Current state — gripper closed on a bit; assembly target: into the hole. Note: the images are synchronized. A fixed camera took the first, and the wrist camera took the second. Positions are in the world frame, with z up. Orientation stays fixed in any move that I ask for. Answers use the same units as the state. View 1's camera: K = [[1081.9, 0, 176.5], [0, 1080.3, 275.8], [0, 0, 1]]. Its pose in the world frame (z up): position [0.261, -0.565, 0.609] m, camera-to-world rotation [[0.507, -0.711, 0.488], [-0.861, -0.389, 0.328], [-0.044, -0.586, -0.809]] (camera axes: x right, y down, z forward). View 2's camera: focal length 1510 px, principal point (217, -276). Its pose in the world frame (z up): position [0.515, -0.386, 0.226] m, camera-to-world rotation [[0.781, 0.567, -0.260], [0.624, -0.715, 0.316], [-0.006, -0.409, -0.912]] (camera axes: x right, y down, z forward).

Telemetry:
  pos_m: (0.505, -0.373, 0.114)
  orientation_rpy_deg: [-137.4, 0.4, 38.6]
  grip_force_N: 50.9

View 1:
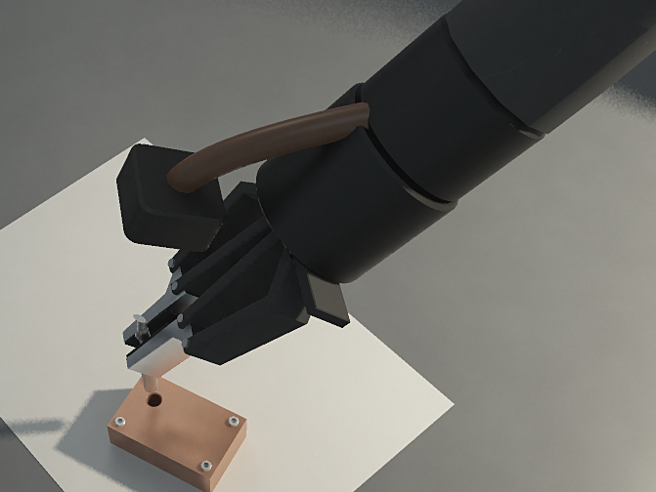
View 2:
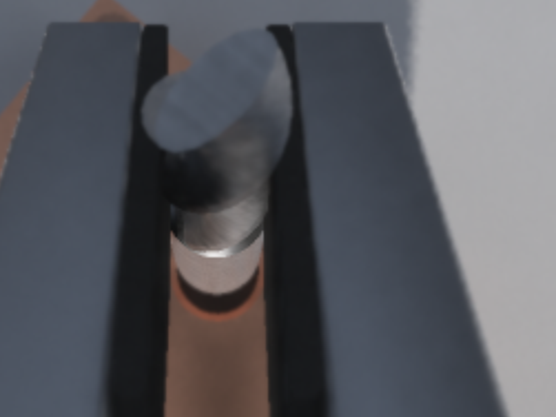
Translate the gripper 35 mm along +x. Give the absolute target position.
(0.540, -0.373, 0.114)
